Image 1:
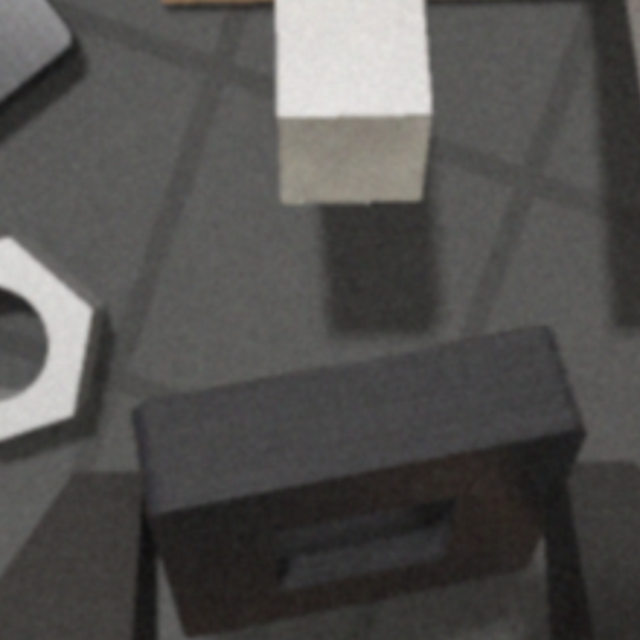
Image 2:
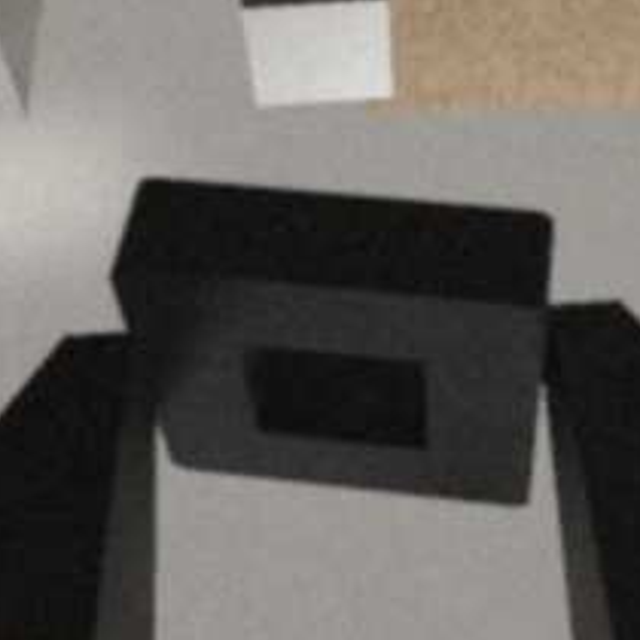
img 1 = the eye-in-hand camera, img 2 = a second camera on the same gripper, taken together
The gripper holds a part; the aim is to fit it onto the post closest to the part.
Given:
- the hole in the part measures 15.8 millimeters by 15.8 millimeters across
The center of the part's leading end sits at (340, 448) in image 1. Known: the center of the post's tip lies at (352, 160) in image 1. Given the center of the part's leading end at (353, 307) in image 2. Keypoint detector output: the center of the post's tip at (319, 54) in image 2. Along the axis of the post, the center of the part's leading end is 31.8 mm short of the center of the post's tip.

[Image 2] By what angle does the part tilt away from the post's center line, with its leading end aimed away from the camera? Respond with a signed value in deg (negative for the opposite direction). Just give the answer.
0
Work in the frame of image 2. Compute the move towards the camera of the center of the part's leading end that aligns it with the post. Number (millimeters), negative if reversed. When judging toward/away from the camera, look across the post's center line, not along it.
-0.3
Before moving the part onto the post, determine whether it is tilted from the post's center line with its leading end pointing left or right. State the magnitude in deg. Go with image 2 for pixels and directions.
11° right
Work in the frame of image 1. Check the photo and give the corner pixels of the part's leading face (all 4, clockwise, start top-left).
(126, 402), (555, 320), (501, 483), (169, 550)
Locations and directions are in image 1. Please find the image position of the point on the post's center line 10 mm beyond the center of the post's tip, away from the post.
(356, 244)
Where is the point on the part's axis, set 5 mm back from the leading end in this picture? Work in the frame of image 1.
(352, 498)
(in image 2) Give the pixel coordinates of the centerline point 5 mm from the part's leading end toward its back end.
(344, 354)
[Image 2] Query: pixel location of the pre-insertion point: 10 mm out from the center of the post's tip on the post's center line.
(322, 127)
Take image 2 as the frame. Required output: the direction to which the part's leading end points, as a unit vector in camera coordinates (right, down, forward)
[0.14, -0.78, 0.60]
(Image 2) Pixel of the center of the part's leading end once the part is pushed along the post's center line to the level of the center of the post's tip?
(341, 52)
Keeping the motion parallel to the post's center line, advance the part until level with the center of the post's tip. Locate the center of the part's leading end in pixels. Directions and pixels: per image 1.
(330, 162)
